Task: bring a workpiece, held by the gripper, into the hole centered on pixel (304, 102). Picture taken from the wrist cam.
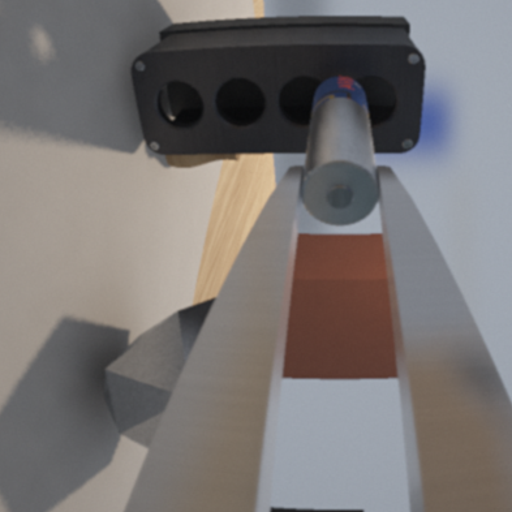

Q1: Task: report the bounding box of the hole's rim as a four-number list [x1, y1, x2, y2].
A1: [278, 78, 330, 126]
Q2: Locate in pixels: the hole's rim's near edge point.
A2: (306, 77)
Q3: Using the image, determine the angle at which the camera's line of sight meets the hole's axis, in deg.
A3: 22 degrees
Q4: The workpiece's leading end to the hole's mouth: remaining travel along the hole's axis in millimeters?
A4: 5.1 mm
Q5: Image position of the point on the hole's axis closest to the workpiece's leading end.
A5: (303, 107)
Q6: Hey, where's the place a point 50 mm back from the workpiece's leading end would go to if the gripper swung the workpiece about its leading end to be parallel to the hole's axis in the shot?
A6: (340, 159)
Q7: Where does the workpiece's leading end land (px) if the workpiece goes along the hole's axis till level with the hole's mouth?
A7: (340, 96)
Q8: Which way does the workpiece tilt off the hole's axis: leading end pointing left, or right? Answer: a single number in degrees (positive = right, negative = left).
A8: 0
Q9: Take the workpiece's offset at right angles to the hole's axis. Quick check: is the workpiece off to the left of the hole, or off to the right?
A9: It's off to the right.
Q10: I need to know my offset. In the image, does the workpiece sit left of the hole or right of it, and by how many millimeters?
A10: Right of it, 14.7 mm
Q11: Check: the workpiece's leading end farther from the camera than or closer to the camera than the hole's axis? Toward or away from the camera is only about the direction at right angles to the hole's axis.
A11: closer
